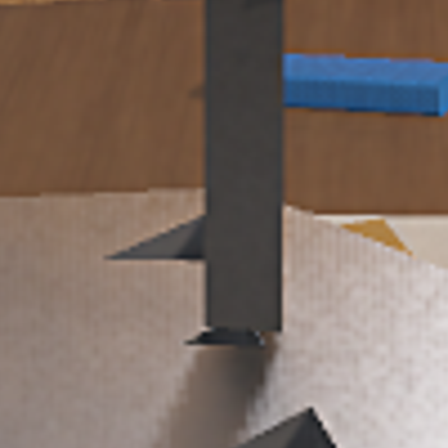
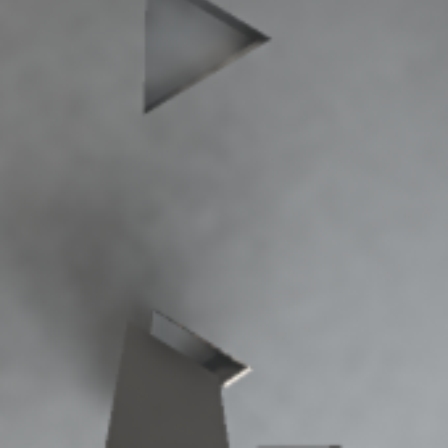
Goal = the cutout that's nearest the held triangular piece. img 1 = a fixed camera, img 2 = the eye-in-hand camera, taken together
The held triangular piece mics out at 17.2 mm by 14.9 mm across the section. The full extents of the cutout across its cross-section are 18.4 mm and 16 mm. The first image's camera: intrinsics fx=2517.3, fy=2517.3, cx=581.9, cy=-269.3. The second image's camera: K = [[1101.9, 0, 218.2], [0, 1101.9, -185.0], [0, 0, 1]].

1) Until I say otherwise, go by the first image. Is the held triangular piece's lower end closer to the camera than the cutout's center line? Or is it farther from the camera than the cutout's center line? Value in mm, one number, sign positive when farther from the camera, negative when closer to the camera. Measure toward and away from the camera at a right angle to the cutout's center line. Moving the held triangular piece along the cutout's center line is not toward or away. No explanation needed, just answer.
1.2
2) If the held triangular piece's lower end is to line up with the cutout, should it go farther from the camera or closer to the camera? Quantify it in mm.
1.2 mm closer
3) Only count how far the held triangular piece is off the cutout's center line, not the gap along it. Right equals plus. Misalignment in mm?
4.4 mm
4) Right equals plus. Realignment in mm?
-4.4 mm
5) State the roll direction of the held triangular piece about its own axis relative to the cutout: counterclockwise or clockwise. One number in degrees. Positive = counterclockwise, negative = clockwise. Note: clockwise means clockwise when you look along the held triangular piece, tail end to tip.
0
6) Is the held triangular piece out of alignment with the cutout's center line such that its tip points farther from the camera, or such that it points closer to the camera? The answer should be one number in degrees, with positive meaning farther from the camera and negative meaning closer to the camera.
-1
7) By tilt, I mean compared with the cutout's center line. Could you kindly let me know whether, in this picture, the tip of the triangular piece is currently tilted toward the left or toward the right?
The tip is tilted toward the left.
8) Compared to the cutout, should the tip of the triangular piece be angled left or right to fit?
Right.
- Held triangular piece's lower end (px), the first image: (250, 320)
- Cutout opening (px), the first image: (230, 334)
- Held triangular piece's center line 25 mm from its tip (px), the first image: (250, 206)
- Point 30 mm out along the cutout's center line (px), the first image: (217, 198)
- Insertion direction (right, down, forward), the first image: [0.06, 0.98, 0.19]
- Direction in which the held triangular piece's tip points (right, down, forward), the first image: [-0.02, 0.99, 0.16]
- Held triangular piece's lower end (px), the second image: (157, 377)
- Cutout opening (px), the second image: (184, 370)
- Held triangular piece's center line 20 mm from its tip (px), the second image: (155, 415)
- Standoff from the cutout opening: 1.9 mm
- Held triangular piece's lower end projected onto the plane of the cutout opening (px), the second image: (156, 373)
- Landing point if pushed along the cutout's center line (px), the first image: (250, 328)
